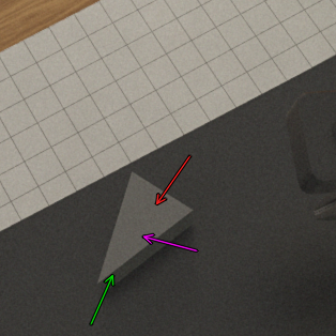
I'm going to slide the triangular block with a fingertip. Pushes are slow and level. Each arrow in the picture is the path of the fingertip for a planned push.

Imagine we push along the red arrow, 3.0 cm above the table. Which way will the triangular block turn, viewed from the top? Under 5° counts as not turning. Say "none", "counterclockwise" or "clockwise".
none
